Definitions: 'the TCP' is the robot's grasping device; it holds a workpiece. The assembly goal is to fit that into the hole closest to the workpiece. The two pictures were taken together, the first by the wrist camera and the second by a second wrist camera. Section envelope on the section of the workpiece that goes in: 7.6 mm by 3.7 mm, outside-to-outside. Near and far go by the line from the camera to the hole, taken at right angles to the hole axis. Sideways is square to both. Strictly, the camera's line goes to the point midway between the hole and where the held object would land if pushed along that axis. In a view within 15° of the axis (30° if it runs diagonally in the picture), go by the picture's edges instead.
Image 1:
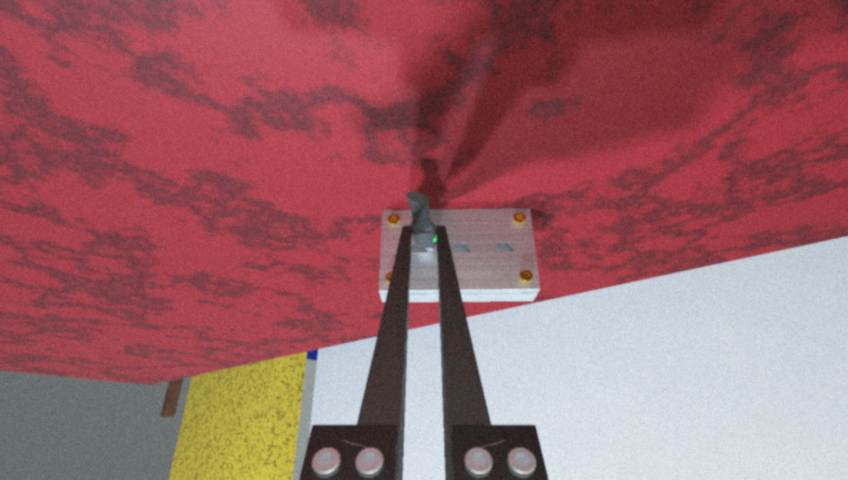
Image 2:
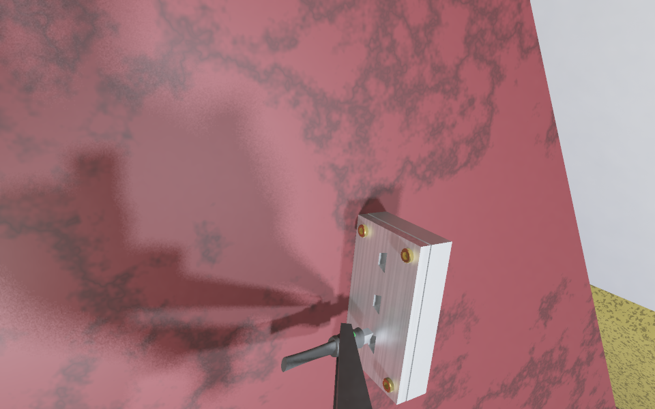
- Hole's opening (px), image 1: (417, 247)
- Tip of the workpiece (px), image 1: (426, 244)
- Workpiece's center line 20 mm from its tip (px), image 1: (422, 223)
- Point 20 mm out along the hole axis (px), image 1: (415, 226)
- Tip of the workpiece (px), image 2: (368, 334)
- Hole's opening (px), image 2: (371, 342)
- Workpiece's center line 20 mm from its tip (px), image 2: (328, 348)
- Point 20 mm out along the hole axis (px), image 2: (332, 354)
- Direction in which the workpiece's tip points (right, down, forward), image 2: [0.86, -0.12, 0.50]
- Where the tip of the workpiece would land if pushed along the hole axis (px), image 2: (371, 333)
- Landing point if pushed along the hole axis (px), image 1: (426, 246)
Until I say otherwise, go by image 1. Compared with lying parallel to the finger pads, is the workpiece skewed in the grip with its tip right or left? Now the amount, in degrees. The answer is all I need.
5 degrees right
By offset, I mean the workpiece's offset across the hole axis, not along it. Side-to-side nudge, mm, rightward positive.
-4.1 mm
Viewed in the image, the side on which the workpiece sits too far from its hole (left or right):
Right
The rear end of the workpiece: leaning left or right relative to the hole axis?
Left
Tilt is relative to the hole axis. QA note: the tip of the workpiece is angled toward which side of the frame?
Right
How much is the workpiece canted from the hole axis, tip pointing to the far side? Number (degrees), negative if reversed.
0
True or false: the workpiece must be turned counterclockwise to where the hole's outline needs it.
True
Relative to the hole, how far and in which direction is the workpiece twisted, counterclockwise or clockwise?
It's twisted 24° clockwise.
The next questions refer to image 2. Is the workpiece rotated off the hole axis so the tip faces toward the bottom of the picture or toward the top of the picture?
Up
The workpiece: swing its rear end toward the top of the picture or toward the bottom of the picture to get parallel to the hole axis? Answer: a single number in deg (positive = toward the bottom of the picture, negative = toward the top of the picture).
-3
